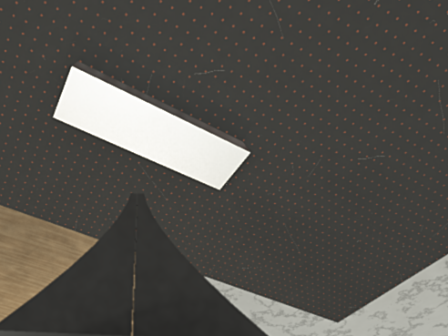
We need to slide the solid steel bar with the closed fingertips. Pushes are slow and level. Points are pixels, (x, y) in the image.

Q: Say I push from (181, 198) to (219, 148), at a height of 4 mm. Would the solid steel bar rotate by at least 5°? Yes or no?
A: Yes
